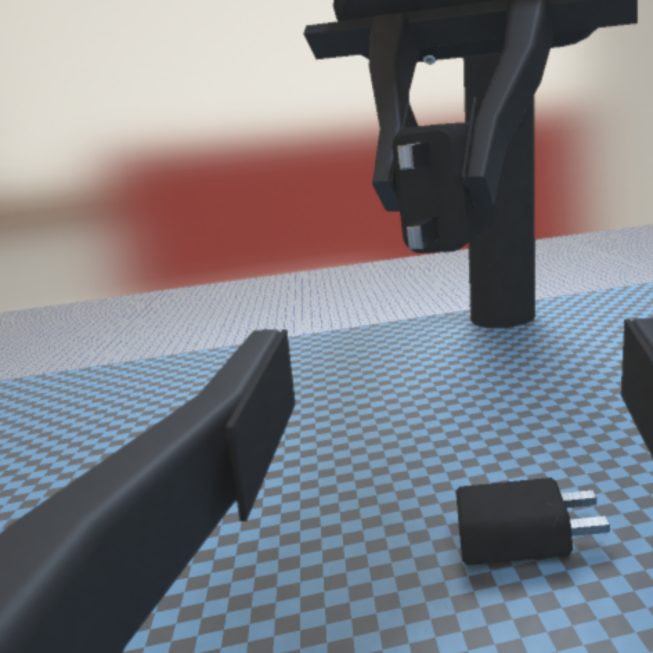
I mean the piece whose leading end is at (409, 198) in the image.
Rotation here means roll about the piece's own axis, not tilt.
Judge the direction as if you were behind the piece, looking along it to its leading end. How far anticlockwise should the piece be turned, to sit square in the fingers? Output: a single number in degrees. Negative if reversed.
2

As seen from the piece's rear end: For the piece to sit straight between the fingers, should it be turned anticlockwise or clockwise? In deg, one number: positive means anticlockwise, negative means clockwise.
2
